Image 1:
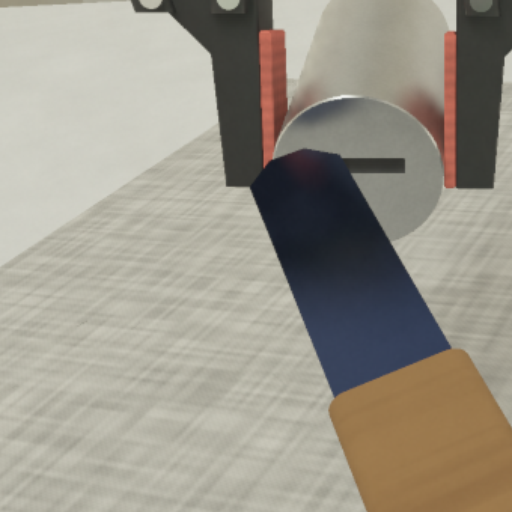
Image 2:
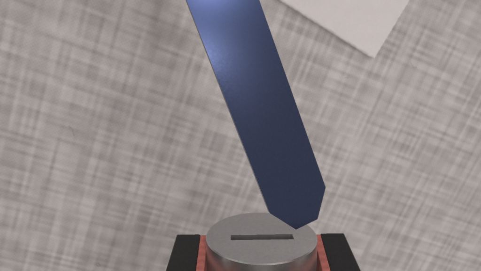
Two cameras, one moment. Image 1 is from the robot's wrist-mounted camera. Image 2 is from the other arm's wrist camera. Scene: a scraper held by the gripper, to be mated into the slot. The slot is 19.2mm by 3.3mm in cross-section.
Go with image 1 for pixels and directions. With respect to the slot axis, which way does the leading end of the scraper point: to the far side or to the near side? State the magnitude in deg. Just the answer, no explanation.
6° to the far side
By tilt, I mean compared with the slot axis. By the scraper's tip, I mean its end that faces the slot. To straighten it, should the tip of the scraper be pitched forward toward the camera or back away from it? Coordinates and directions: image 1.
The tip should be pitched forward toward the camera.
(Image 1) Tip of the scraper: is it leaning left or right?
Left.
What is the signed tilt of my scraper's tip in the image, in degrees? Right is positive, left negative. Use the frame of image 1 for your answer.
-19°
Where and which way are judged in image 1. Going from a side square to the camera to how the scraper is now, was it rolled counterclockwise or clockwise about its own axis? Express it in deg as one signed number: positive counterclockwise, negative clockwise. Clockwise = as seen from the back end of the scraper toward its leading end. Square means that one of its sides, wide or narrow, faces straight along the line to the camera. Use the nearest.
-6
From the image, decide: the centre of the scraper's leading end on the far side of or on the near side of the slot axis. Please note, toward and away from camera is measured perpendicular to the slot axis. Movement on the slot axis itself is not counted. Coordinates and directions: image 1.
near side
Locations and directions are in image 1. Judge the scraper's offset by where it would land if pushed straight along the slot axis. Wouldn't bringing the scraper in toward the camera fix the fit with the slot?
No
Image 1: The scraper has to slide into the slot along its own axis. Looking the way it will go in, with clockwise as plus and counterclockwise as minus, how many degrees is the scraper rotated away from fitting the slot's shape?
-12°
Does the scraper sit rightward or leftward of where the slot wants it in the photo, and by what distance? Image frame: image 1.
Leftward, 13.5 mm
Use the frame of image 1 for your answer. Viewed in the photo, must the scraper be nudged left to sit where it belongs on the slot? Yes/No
No
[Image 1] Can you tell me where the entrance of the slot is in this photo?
(357, 165)
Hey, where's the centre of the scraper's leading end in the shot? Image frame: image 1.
(287, 156)
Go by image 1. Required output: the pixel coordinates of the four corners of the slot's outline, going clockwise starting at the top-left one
(308, 158), (404, 158), (405, 172), (309, 172)
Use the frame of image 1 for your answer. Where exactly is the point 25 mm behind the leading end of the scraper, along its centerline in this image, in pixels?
(317, 218)
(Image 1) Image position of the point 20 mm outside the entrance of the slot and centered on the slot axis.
(346, 216)
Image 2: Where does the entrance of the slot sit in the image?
(261, 237)
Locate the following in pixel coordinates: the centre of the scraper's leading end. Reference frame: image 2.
(306, 223)
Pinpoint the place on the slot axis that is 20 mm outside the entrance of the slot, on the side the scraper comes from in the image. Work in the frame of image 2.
(261, 174)
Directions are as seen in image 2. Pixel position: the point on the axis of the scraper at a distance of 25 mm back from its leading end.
(276, 144)
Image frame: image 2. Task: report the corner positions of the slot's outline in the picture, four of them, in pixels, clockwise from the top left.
(230, 235), (292, 234), (294, 239), (230, 240)
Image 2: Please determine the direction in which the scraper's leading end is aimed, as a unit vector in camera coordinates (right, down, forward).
[0.36, 0.92, 0.17]
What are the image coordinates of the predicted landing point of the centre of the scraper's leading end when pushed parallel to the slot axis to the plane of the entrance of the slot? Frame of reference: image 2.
(305, 245)
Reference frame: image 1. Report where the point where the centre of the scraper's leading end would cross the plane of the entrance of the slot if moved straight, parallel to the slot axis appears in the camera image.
(292, 140)
